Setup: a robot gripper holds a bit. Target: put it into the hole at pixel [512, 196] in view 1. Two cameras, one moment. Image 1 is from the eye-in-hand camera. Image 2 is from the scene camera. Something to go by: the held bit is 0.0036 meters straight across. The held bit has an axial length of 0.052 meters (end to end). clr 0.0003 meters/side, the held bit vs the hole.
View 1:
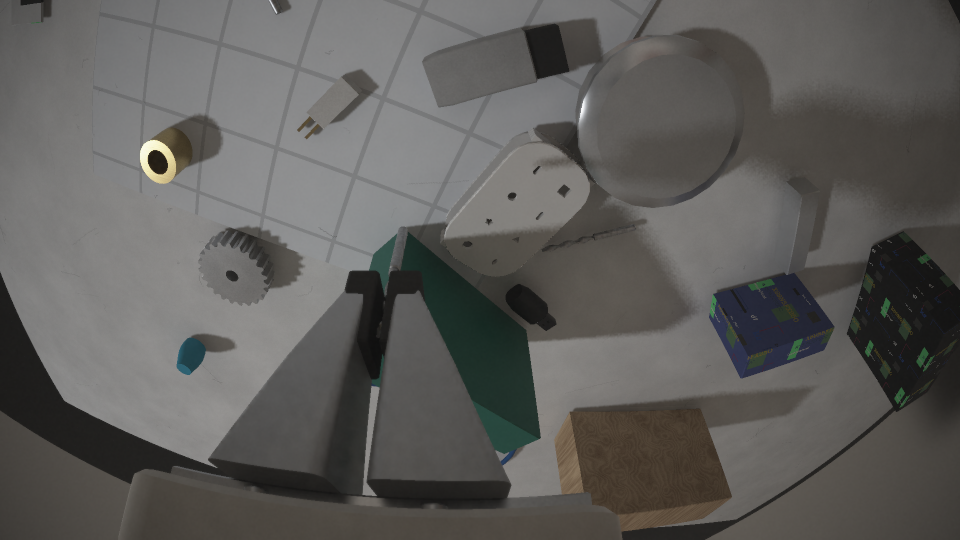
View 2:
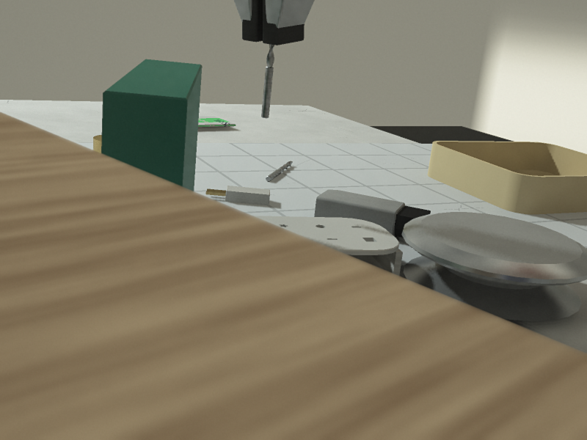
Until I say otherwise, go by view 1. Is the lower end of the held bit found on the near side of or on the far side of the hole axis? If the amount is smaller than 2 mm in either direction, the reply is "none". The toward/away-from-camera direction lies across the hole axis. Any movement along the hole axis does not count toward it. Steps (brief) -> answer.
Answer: View 1: leading end at (403, 230), hole at (512, 196)
View 2: leading end at (264, 117), hole at (320, 226)
Let g be the gap along the axis, d the offset away from view 1's camera, and s the offset to the right in view 1
s ≈ -43.5 mm
In view 1 it looks 4.3 mm out along the axis: 0.49 g + 0.85 d + 0.2 s = 4.3
In view 2 it looks 47.0 mm out along the axis: 0.95 g - 0.24 d - 0.17 s = 47.0
Solving: g = 39.8 mm, d = -7.6 mm
Answer: near side

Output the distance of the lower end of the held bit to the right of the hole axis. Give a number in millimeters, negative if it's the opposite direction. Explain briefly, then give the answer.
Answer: Leading end at (403, 230), hole at (512, 196)
Gap along the axis ≈ 39.7 mm
Pushed straight in, it lands at (414, 181)
Its miss has a component of 98.4 px left
Scale that way ≈ 2.26 px/mm
Offset = 98.4 / 2.26 = 43.5 mm
Answer: -43.5
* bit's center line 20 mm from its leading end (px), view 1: (396, 263)
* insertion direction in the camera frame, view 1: [-0.03, -0.62, 0.78]
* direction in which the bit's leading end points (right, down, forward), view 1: [-0.03, -0.62, 0.78]
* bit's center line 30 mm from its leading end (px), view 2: (271, 51)
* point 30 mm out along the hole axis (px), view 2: (328, 159)
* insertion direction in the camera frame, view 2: [-0.10, 0.95, 0.29]
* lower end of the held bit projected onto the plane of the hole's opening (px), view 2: (257, 199)
